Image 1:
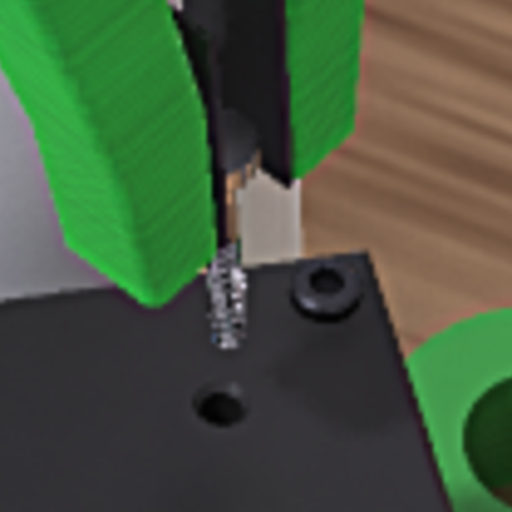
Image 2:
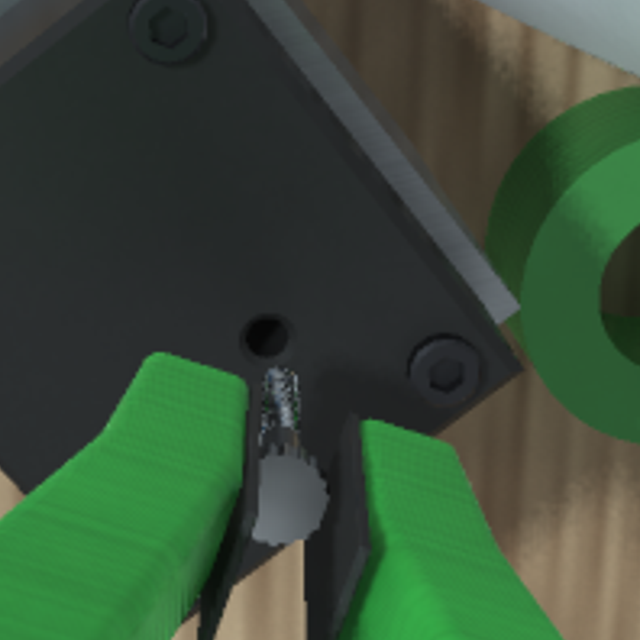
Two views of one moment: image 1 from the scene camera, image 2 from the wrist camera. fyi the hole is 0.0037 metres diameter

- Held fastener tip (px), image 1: (229, 335)
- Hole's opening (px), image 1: (221, 403)
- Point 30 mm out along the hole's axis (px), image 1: (243, 168)
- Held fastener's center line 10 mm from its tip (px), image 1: (224, 266)
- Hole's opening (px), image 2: (268, 340)
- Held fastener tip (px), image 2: (280, 382)
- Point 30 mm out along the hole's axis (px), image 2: (317, 480)
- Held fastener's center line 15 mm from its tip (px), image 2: (280, 444)
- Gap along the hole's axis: 10 mm
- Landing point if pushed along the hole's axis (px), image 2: (266, 342)
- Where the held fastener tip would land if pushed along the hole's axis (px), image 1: (222, 406)
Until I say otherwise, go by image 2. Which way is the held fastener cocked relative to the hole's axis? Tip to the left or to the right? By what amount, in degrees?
6 deg right
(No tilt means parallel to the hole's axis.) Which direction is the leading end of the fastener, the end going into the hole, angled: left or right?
right
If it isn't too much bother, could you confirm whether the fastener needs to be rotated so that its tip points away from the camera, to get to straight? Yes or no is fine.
No
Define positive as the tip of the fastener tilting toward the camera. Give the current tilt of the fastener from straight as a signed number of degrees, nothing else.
-5
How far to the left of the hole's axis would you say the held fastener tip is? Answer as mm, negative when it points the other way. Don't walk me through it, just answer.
0
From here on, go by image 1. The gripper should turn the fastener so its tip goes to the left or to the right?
So the tip goes to the left.
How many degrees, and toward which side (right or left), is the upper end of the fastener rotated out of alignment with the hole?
5° to the left
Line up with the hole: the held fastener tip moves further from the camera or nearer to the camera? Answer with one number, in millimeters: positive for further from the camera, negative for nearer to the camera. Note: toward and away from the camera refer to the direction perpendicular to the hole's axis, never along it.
0
